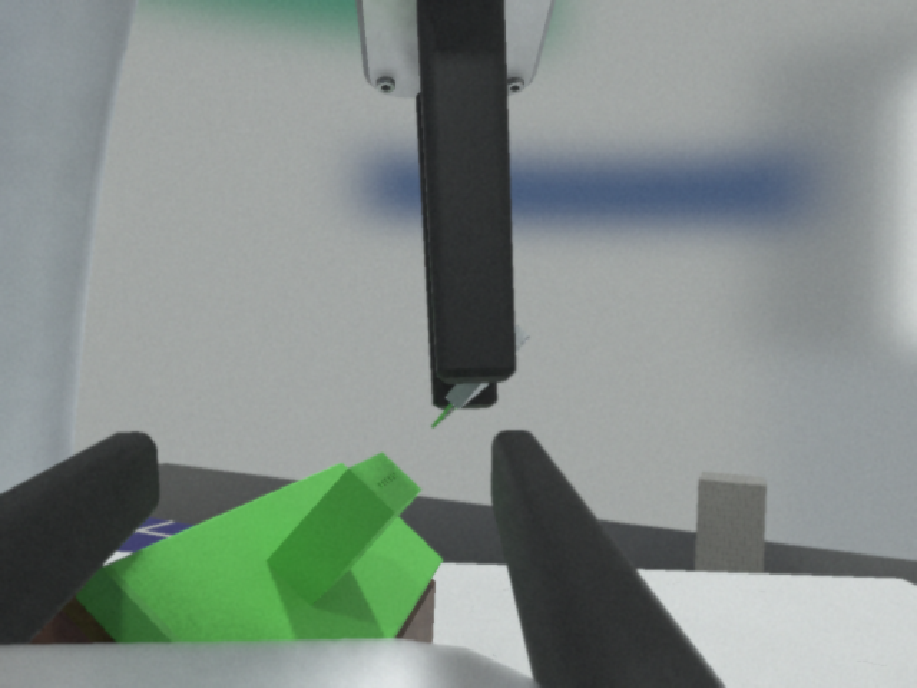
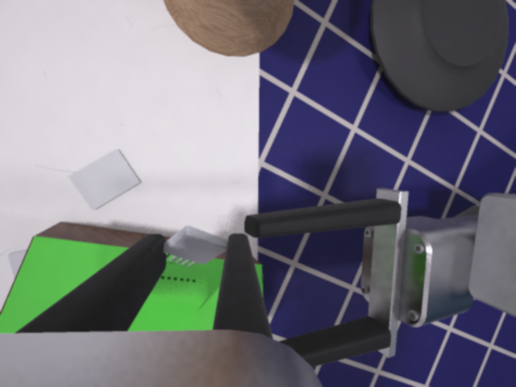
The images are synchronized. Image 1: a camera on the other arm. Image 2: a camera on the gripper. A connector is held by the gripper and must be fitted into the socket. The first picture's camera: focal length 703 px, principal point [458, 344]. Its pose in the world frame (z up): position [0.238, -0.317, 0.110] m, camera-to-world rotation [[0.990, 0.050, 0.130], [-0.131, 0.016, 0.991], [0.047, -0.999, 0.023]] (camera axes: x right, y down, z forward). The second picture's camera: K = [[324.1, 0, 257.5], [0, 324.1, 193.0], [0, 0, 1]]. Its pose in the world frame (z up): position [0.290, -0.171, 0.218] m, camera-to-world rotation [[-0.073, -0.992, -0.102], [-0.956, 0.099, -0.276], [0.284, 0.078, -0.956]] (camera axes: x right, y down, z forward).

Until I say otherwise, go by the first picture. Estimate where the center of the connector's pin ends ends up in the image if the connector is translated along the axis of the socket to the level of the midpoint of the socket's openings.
[392, 475]
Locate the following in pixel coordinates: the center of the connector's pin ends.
[445, 416]
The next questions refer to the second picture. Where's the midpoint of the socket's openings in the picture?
[178, 279]
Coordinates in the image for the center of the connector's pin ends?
[173, 261]
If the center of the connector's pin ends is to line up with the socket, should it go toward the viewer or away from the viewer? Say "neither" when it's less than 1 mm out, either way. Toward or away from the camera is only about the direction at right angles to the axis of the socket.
Away
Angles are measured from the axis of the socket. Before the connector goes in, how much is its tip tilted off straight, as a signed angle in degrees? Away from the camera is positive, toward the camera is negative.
-6°
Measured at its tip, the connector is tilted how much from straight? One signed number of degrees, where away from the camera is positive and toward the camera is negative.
-6°
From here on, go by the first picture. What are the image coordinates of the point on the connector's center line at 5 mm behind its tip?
[459, 400]
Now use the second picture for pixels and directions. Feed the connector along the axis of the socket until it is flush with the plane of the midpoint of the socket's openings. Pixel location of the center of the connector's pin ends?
[167, 278]
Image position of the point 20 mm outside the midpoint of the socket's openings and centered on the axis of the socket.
[187, 259]
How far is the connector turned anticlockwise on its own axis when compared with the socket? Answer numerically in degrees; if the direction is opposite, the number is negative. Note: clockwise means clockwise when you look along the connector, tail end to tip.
0
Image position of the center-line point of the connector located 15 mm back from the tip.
[195, 246]
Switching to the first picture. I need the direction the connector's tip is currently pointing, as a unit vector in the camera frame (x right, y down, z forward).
[-0.58, 0.70, 0.42]
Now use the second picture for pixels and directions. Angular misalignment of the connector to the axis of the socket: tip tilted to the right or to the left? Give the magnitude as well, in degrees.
20° left
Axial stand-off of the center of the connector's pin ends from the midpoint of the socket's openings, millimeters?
16.8 mm
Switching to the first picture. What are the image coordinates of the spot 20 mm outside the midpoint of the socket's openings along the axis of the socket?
[453, 407]
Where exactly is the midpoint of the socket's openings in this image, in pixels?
[388, 479]
